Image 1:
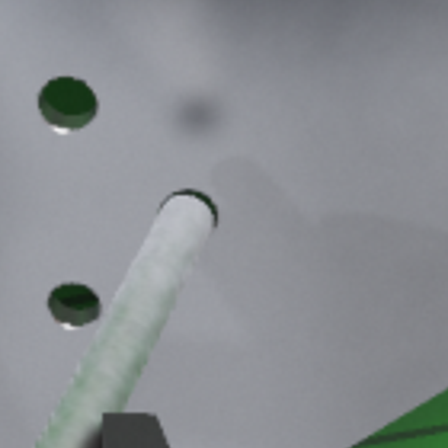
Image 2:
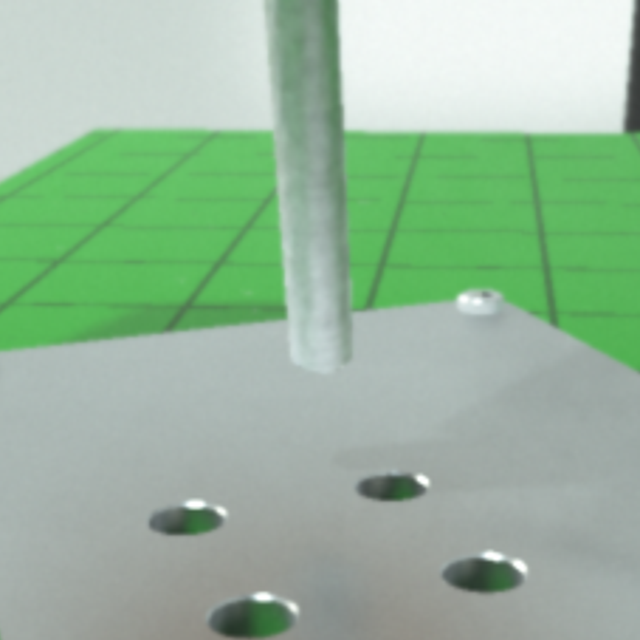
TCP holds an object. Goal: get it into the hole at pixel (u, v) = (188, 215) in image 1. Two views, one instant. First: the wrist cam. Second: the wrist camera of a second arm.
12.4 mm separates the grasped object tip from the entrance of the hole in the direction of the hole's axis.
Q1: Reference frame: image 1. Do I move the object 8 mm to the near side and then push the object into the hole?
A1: Not yet. That move goes the wrong way. Swing the object's tail end 13° right and 5° to the near side, pivoting on its tip. Move the object 8 mm to the far side. Then push it straight in.
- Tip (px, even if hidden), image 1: (189, 213)
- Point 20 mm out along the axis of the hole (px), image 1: (178, 303)
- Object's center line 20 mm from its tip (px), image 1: (137, 315)
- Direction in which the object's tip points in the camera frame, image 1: [0.37, -0.64, 0.67]
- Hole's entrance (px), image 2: (391, 486)
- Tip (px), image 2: (322, 361)
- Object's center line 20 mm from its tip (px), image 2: (311, 175)
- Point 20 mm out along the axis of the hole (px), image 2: (391, 297)
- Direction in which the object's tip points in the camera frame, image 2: [0.02, 0.74, 0.67]
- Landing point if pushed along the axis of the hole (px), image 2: (325, 472)
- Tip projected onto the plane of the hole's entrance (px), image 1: (195, 162)
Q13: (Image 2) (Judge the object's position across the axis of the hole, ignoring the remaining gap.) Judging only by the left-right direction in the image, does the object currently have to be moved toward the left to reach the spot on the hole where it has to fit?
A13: No
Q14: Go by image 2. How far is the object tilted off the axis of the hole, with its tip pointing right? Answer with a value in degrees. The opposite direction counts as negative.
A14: 1
